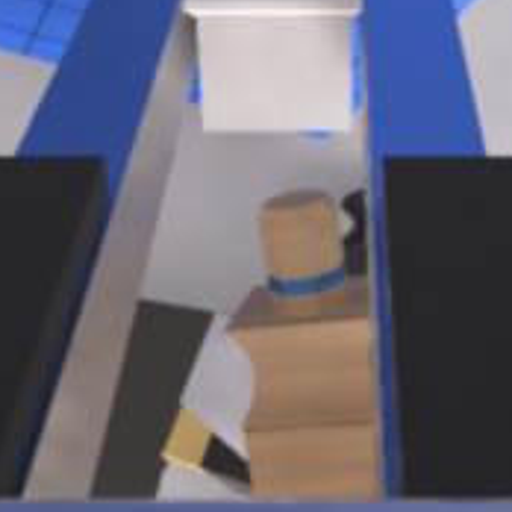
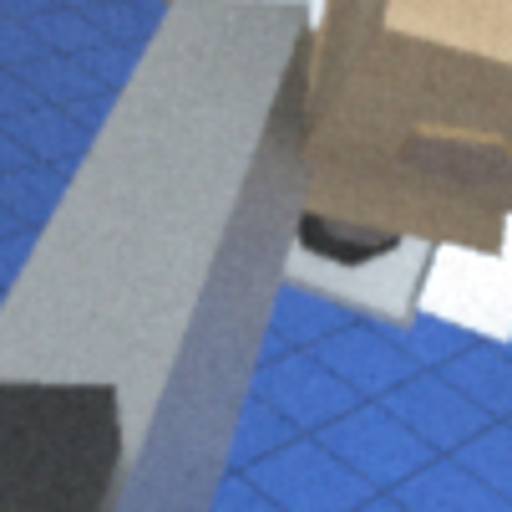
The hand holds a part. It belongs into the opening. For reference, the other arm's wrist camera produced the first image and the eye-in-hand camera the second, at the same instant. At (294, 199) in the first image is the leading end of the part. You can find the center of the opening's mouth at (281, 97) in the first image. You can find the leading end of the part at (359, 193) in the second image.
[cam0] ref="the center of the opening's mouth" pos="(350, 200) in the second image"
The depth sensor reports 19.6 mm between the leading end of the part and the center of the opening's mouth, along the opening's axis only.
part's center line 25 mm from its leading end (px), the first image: (318, 339)
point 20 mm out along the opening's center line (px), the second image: (344, 188)
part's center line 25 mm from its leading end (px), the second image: (417, 120)
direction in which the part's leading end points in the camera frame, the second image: [-0.36, 0.33, 0.87]
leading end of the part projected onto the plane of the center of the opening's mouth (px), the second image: (364, 204)
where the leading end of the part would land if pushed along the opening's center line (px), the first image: (292, 97)
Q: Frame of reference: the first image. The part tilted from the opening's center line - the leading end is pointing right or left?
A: left
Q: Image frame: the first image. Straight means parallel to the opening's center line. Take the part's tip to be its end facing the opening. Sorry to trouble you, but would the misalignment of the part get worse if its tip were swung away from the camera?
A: Yes
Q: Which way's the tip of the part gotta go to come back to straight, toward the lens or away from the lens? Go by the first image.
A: Toward
